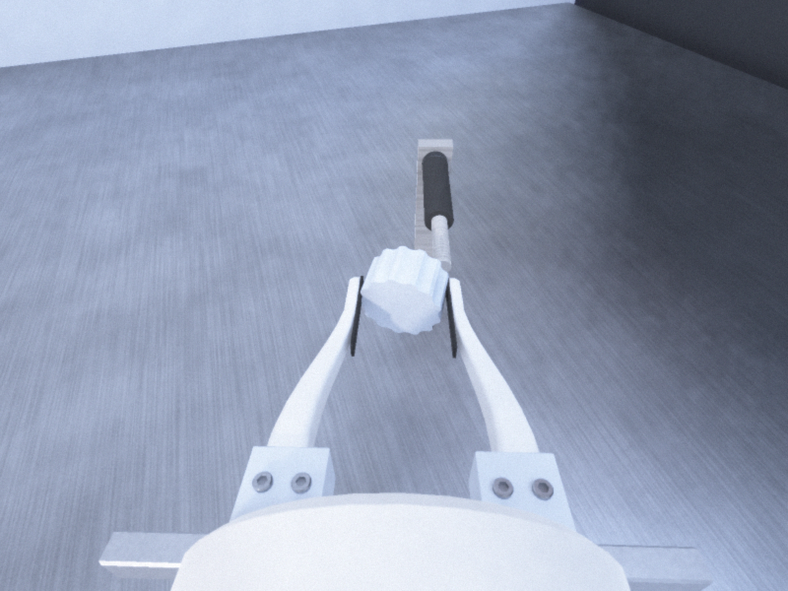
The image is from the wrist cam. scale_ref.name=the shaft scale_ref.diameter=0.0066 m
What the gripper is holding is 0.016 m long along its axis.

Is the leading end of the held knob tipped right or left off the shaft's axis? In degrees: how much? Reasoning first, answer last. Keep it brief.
Leading end at [409, 276]
10 mm back along its center line: [403, 296]
If it were straight, that would be at [409, 296]
The difference has a component of 6.4 px left
At about 2.85 px/mm, that's 6.4 / 2.85 = 2.2 mm
Its tail end leans asin(2.2 / 10) = 13° that way, so its leading end points right
Answer: right, 13°
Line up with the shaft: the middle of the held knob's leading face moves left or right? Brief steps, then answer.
Leading end at [409, 276], shaft at [442, 267]
Gap along the axis ≈ 5.4 mm
Pushed straight on, it lands at [409, 265]
Its miss has a component of 32.8 px left
Scale that way ≈ 2.67 px/mm
Offset = 32.8 / 2.67 = 12.3 mm
Answer: right
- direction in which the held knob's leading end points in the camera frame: [0.25, -0.75, 0.62]
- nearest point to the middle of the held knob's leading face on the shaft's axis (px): [443, 277]
